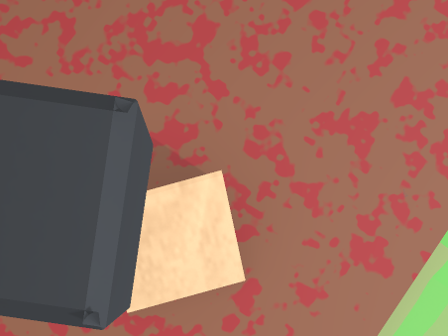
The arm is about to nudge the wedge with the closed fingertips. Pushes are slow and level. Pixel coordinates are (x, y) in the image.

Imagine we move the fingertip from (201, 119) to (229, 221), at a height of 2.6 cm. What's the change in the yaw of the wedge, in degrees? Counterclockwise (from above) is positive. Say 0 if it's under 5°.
-35
